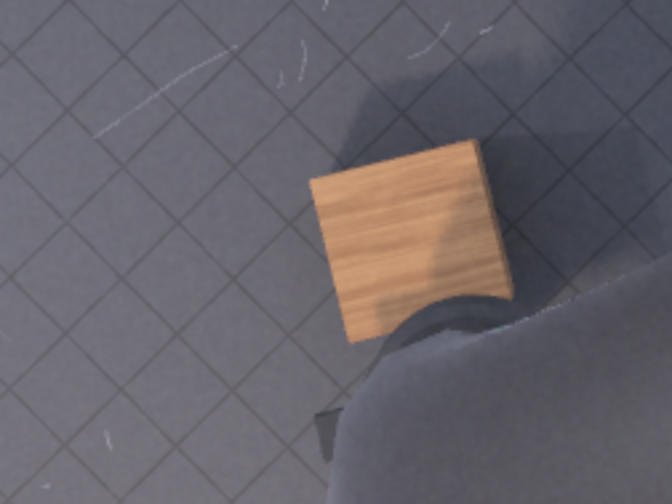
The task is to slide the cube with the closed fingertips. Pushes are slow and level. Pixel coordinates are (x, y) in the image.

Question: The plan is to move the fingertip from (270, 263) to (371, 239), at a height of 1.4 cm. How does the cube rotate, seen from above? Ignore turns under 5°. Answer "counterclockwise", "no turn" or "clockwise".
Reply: no turn
